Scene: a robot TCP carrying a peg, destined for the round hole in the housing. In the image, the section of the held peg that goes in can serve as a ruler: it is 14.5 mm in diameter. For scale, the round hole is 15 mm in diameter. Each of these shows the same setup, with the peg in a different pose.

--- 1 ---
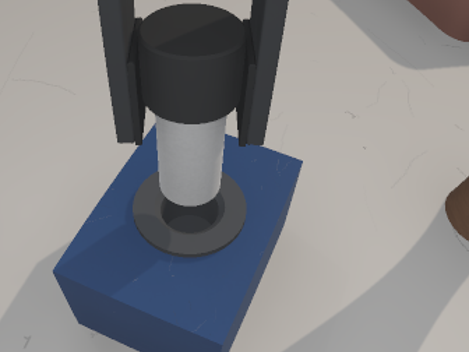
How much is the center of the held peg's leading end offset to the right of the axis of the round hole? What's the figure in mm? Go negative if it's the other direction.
0

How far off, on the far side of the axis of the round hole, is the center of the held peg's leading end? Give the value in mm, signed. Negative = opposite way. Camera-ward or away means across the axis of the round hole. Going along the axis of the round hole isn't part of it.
0

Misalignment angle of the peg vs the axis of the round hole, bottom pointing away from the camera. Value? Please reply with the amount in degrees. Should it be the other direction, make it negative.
0
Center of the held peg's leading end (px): (189, 182)

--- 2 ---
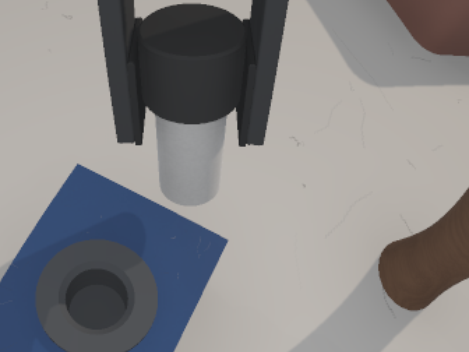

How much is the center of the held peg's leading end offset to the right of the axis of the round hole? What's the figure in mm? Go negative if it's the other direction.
16

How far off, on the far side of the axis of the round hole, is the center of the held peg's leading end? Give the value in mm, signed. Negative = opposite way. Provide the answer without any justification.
30

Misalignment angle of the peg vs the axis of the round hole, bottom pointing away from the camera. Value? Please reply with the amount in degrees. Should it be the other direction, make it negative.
-9
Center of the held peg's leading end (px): (189, 182)

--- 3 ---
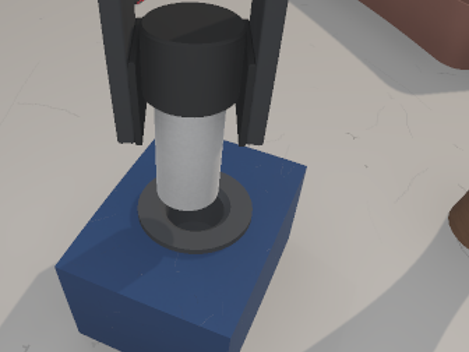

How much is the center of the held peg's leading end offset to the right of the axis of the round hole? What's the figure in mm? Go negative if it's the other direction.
-2

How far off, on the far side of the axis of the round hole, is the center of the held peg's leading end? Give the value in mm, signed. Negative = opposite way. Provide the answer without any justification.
-3

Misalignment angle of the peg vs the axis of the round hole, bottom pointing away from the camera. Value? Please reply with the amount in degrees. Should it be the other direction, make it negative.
1
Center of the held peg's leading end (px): (187, 188)

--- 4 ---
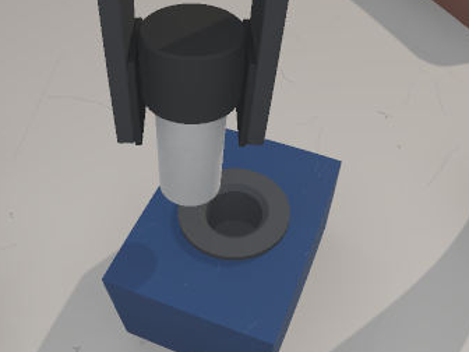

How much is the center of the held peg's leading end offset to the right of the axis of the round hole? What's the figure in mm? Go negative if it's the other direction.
-10

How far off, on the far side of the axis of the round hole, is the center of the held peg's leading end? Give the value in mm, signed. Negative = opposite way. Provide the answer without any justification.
0

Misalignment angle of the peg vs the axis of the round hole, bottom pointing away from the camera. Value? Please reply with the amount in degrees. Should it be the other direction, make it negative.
2
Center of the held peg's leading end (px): (189, 182)

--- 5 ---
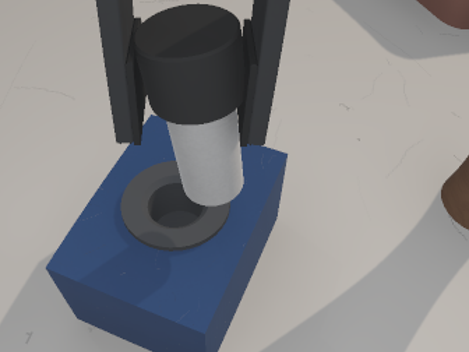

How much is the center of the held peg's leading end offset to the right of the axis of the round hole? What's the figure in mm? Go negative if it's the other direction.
10

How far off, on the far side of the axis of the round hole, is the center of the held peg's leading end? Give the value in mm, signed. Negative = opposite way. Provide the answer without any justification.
-4

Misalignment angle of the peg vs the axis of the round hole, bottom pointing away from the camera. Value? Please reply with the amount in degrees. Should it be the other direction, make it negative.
0
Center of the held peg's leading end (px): (213, 181)

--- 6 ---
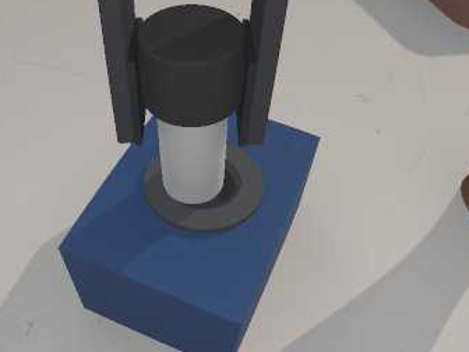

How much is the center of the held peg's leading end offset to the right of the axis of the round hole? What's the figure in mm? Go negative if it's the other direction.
-3

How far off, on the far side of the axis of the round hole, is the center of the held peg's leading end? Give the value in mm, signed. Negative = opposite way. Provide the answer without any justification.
0

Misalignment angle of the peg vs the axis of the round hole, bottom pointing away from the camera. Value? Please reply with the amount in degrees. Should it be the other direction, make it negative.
3
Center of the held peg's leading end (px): (193, 179)

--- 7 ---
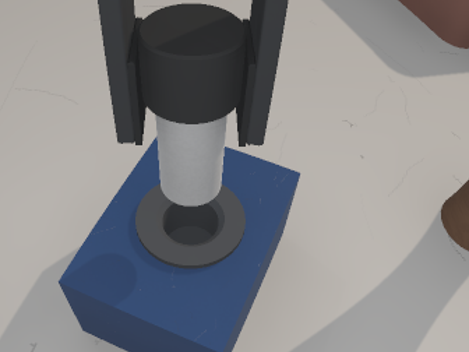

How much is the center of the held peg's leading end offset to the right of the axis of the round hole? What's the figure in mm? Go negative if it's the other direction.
0

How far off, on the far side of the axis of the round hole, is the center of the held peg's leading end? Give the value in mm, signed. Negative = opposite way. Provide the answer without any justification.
0

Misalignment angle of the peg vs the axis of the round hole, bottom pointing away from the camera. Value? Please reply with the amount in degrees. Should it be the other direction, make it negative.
0
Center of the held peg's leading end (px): (190, 182)

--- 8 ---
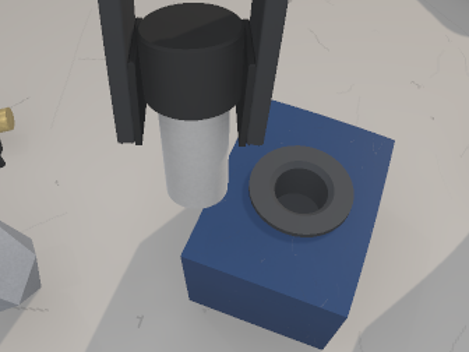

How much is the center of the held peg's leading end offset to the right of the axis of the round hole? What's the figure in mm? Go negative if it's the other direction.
-26

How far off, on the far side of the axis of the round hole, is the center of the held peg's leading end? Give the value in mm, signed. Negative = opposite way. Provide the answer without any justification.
-11

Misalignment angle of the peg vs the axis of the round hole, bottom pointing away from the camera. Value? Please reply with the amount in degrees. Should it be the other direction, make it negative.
-9
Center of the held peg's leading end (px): (197, 185)
